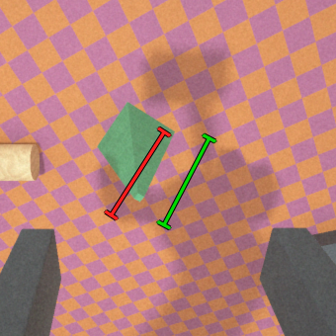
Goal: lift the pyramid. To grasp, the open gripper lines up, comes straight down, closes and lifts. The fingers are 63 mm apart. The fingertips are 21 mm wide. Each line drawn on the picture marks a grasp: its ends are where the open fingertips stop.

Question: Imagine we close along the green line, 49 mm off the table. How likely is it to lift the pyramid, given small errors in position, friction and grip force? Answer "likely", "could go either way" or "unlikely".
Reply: unlikely
